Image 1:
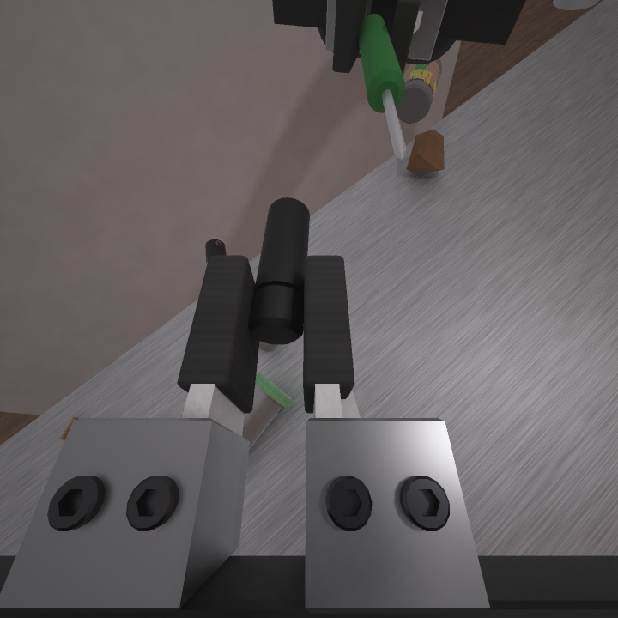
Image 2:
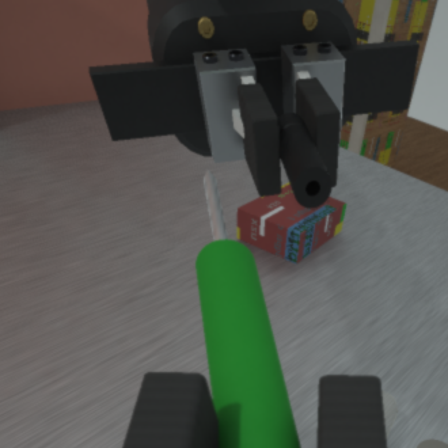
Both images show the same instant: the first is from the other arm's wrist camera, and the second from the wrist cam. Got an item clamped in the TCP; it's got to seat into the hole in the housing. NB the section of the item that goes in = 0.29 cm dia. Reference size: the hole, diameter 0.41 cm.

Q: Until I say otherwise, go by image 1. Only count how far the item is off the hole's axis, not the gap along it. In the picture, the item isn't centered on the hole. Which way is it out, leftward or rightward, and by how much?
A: Rightward, 27.8 mm

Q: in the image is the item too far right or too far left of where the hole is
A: too far right

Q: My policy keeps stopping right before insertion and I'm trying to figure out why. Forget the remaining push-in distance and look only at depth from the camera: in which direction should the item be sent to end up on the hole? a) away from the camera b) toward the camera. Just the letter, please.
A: a
